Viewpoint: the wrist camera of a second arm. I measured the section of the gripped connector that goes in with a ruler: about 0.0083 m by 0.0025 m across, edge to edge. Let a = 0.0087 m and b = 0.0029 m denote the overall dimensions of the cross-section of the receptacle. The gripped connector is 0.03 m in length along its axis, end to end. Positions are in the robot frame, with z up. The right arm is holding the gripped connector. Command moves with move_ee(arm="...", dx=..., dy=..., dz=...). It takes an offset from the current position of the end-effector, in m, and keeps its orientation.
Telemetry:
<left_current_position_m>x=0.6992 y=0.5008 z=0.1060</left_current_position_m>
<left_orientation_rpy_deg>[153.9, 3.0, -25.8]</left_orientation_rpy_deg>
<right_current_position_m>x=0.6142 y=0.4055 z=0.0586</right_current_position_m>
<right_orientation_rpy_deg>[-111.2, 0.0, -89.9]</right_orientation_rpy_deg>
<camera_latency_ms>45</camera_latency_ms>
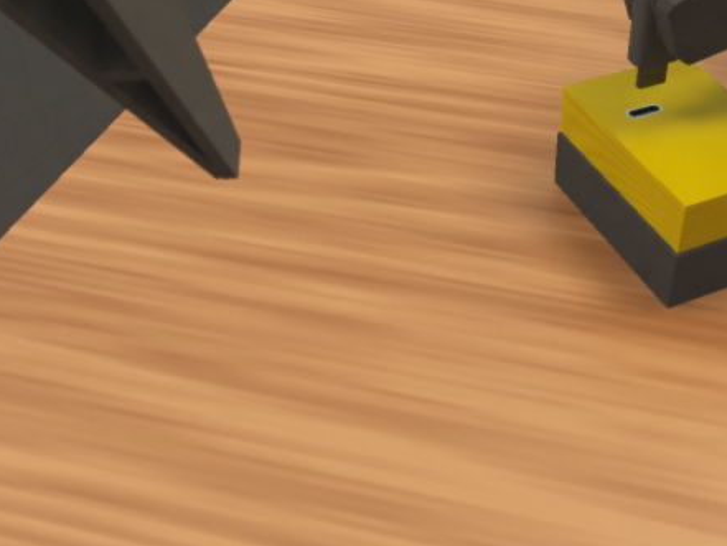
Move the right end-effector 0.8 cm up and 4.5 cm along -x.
move_ee(arm="right", dx=-0.0450, dy=0.0000, dz=0.0080)
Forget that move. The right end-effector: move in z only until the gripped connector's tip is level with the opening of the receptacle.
move_ee(arm="right", dx=0.0000, dy=0.0000, dz=-0.0083)
